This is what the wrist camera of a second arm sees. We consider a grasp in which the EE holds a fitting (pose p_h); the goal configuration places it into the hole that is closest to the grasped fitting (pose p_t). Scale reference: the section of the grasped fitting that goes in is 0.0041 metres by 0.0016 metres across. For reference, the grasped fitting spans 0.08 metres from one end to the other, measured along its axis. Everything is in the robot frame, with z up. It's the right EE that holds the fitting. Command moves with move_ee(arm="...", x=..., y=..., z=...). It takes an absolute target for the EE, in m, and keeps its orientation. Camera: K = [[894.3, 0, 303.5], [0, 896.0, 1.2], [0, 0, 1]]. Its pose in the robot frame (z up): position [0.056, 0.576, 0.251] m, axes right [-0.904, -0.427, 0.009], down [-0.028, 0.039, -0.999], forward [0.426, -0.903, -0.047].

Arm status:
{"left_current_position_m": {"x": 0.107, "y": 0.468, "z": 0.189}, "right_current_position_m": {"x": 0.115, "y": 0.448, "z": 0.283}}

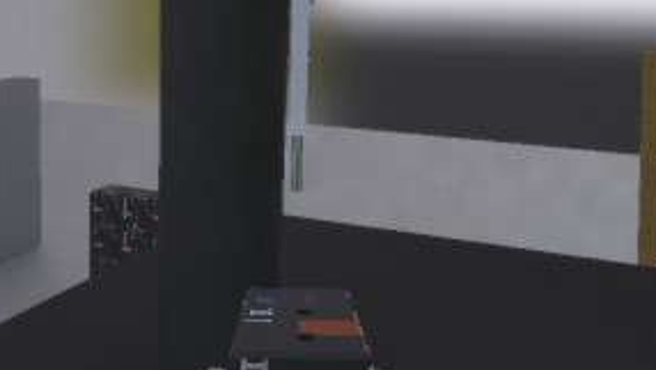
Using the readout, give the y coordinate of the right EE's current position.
0.448

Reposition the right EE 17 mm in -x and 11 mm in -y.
move_ee(arm="right", x=0.098, y=0.437, z=0.283)
